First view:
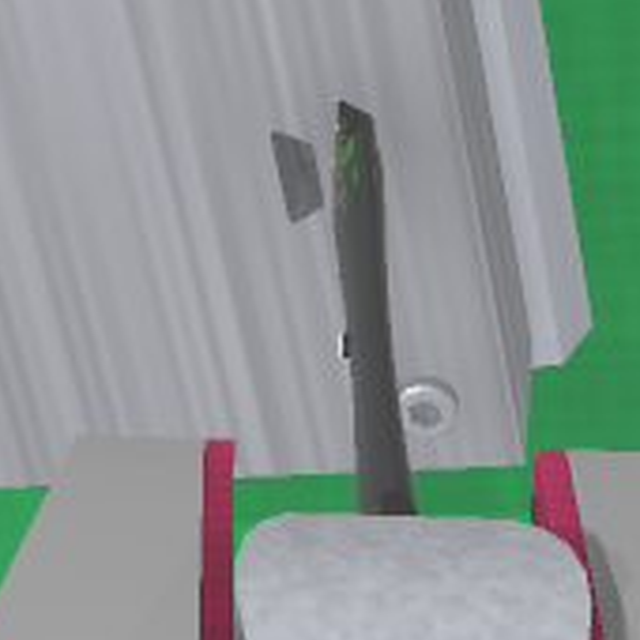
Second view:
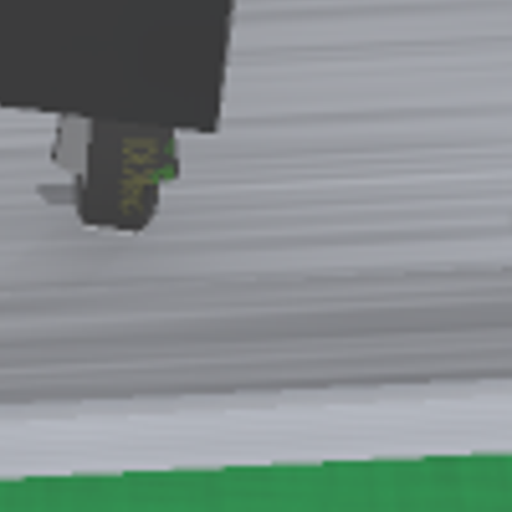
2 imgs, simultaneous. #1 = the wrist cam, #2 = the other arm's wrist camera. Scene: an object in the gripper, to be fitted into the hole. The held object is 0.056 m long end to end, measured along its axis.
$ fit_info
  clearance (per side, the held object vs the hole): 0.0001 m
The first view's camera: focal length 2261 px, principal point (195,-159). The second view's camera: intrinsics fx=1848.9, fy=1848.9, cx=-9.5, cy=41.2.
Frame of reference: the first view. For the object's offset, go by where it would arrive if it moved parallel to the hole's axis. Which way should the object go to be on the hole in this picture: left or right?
left
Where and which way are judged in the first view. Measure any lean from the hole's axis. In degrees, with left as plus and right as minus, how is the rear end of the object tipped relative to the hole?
-8°
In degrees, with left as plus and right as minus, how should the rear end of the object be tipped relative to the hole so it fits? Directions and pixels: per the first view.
+8°
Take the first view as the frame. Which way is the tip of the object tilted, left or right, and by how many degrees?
Left, 8 degrees
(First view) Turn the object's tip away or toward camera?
toward
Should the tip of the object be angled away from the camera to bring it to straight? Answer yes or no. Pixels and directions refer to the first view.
no
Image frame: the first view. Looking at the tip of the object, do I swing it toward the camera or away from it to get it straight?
Toward
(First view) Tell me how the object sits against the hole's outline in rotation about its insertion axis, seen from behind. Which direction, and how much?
Clockwise, 13 degrees
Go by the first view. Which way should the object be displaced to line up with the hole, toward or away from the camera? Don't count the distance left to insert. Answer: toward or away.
away
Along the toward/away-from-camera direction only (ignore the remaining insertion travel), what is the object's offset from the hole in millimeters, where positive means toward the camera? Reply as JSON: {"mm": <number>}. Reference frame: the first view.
{"mm": 3.7}
